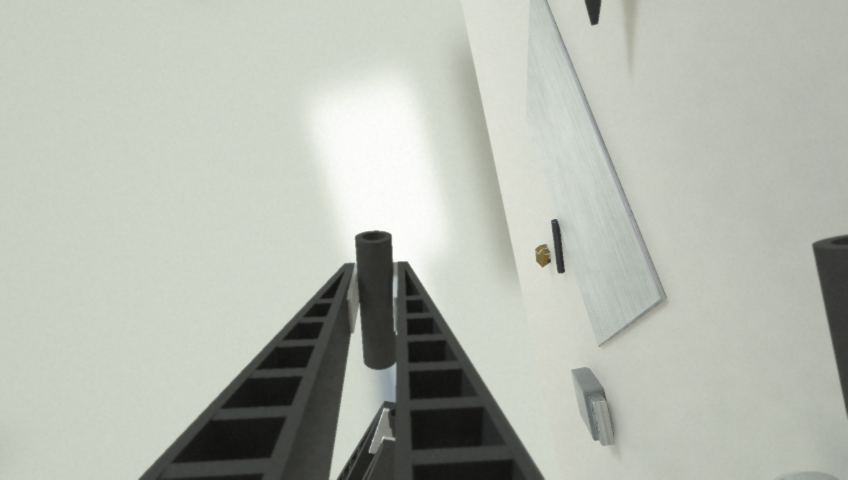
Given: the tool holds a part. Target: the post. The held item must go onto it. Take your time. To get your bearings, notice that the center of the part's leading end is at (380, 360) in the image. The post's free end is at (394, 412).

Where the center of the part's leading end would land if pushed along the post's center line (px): (394, 409)
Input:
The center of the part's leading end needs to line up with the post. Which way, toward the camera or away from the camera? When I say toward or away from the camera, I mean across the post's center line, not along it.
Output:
Toward
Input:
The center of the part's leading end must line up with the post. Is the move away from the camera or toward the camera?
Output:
Toward
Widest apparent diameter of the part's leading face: 34 px
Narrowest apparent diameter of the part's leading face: 20 px
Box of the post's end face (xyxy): [387, 406, 401, 418]
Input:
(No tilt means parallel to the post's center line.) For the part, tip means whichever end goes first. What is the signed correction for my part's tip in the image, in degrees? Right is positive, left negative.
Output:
11°
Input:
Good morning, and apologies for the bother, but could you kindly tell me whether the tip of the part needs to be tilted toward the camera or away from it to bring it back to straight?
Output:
Away
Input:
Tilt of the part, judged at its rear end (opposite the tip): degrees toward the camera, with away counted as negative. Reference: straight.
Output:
-3°
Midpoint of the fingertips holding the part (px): (377, 277)
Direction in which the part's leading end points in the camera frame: [0.01, 0.94, 0.35]
